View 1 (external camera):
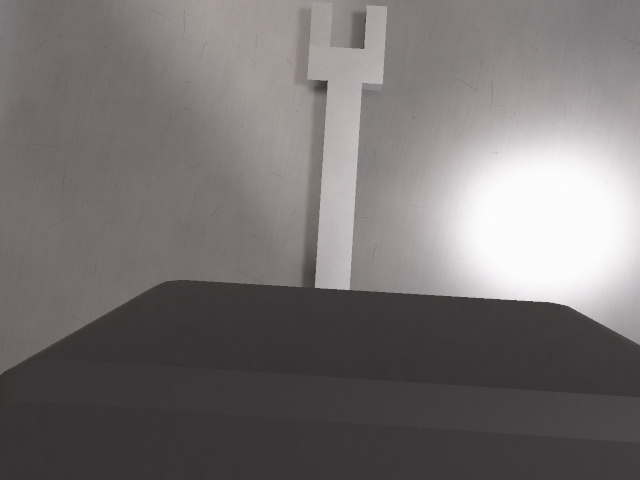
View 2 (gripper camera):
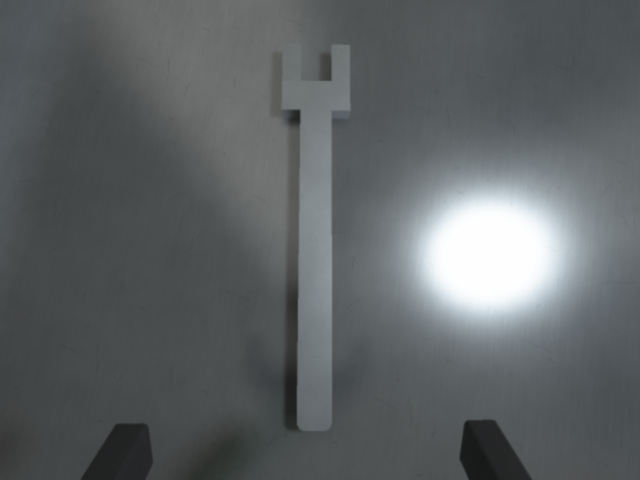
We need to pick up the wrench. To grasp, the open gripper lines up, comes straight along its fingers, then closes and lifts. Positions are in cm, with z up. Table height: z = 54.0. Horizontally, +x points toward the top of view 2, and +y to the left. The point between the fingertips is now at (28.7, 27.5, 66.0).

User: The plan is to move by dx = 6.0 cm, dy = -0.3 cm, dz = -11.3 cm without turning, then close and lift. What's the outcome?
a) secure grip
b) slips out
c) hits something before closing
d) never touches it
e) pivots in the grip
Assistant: a

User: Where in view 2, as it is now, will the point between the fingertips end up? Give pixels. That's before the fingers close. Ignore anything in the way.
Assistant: (314, 263)

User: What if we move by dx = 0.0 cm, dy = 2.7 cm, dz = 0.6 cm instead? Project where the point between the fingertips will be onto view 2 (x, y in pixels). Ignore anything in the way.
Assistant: (205, 450)

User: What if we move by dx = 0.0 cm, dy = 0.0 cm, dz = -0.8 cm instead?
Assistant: (308, 432)

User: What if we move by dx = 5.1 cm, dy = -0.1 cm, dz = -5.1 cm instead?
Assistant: (311, 271)
